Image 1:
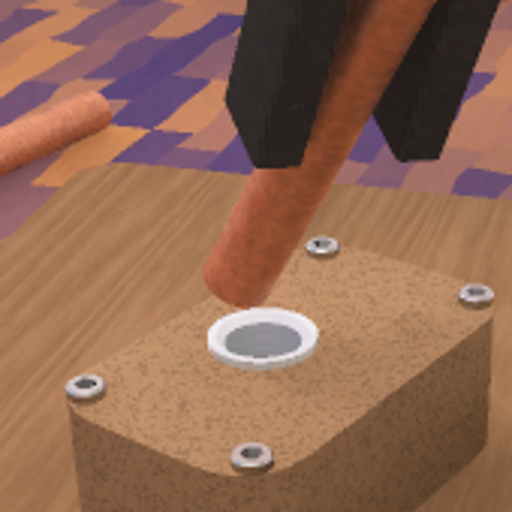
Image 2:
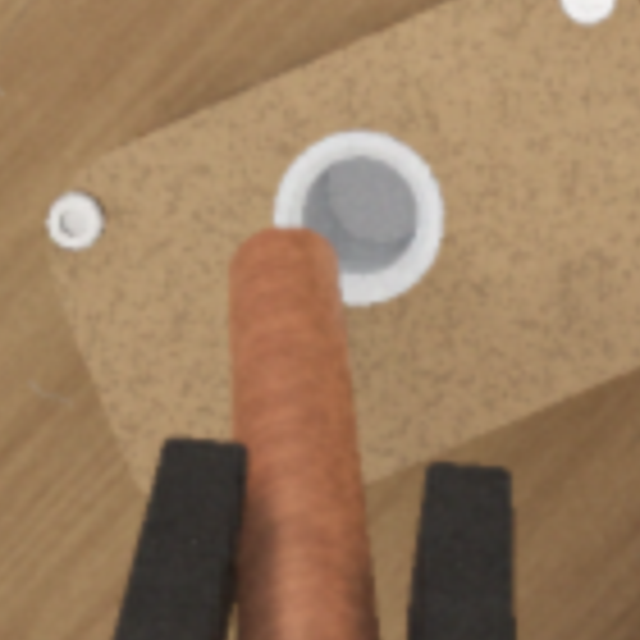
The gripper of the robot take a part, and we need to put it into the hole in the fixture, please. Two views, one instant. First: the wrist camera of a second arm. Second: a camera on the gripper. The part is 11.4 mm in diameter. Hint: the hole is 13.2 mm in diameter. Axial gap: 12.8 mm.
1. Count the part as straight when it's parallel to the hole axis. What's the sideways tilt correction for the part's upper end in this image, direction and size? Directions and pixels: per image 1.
Left, 23°
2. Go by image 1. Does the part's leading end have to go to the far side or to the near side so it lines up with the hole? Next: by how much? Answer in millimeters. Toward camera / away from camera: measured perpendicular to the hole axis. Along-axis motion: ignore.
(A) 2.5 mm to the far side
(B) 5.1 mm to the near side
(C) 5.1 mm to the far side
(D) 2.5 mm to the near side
C
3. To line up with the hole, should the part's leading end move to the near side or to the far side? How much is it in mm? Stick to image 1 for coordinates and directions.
5.1 mm to the far side
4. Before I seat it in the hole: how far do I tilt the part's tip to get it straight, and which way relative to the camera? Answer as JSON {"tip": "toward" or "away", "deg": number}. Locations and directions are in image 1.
{"tip": "toward", "deg": 19}
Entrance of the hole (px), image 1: x=262, y=334
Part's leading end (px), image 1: x=236, y=281
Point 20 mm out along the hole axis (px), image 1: x=258, y=226
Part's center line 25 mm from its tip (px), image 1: x=295, y=171
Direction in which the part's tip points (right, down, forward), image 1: [-0.41, 0.62, 0.67]
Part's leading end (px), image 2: x=283, y=270
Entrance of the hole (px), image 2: x=358, y=218
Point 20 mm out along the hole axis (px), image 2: x=328, y=259
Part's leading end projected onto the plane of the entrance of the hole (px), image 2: x=306, y=243
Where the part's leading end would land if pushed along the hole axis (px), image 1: x=239, y=350
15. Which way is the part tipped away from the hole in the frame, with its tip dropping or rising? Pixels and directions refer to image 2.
rising
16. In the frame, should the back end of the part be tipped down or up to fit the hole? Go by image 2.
up
